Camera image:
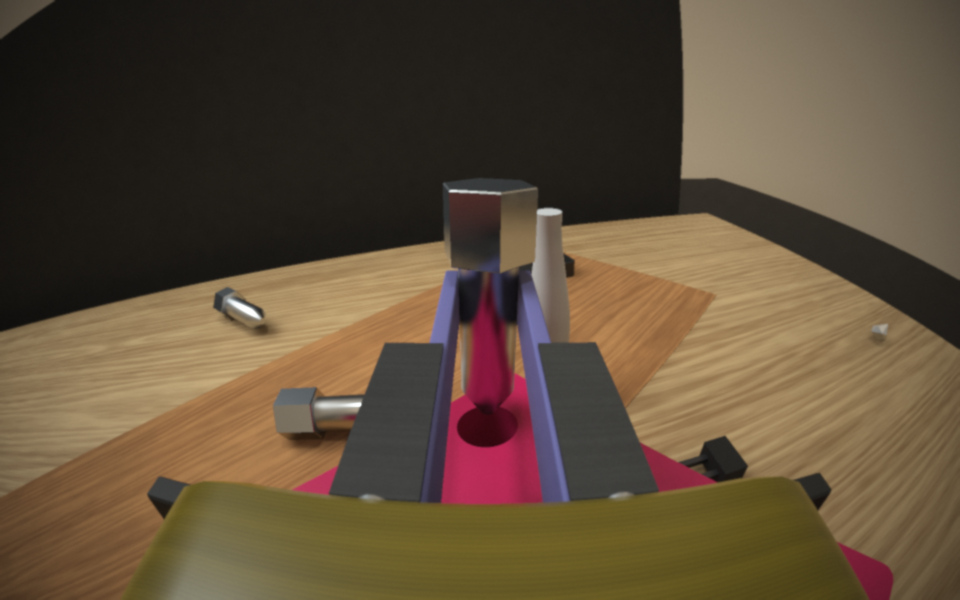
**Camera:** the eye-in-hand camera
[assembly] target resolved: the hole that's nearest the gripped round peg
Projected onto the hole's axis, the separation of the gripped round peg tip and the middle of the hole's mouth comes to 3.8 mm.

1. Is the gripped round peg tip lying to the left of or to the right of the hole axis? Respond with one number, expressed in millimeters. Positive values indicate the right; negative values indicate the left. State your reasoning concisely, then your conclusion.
Tip at [487, 410], hole at [487, 425]
Gap along the axis ≈ 3.8 mm
Pushed straight in, it lands at [488, 416]
Its miss has a component of 1.6 px to the right
Scale that way ≈ 2.33 px/mm
Offset = 1.6 / 2.33 = 0.7 mm
Answer: 0.7

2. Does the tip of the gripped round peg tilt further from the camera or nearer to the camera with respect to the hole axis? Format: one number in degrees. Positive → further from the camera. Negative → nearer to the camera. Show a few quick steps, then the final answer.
Tip at [487, 410]
50 mm back along its center line: [488, 304]
If it were straight, that would be at [479, 307]
The difference has a component of 1.9 px further from the camera
At about 1.25 px/mm, that's 1.9 / 1.25 = 1.5 mm
Its top leans asin(1.5 / 50) = 2° that way, so its tip points nearer to the camera
Answer: -2

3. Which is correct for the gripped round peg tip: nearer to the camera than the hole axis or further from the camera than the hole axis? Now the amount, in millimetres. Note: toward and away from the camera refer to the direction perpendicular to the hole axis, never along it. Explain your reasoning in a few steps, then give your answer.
Tip at [487, 410], hole at [487, 425]
Gap along the axis ≈ 3.8 mm
Pushed straight in, it lands at [488, 416]
Its miss has a component of 8.7 px further from the camera
Scale that way ≈ 1.57 px/mm
Offset = 8.7 / 1.57 = 5.5 mm
Answer: 5.5 mm further

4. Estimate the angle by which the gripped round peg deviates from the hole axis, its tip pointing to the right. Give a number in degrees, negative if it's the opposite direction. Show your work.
Tip at [487, 410]
50 mm back along its center line: [488, 304]
If it were straight, that would be at [479, 307]
The difference has a component of 9.1 px to the right
At about 2.72 px/mm, that's 9.1 / 2.72 = 3.3 mm
Its top leans asin(3.3 / 50) = 4° that way, so its tip points to the left
Answer: -4

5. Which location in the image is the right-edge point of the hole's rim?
[517, 422]

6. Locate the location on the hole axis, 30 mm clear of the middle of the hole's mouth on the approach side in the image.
[482, 369]

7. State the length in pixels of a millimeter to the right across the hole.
2.4

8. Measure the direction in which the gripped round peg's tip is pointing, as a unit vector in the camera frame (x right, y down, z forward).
[0.00, 0.91, 0.42]

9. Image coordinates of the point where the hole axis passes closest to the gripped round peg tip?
[486, 418]
